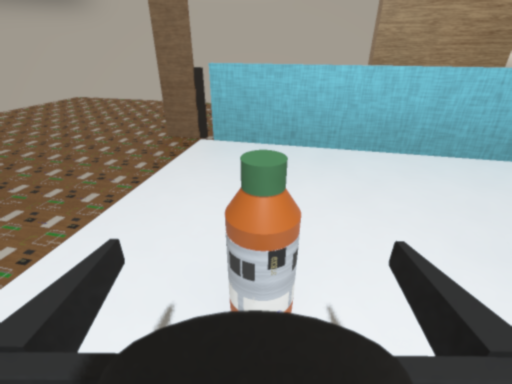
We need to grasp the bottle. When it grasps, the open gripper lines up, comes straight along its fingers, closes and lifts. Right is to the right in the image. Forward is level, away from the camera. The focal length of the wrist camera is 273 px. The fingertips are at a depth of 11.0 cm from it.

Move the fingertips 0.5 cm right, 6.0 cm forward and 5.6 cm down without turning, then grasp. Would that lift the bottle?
Yes

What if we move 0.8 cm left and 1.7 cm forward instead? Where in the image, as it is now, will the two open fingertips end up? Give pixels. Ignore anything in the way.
(121, 225) and (357, 227)
